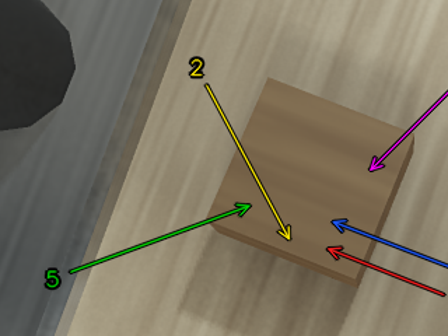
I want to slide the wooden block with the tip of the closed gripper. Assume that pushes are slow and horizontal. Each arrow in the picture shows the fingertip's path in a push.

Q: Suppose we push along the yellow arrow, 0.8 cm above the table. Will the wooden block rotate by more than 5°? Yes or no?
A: Yes
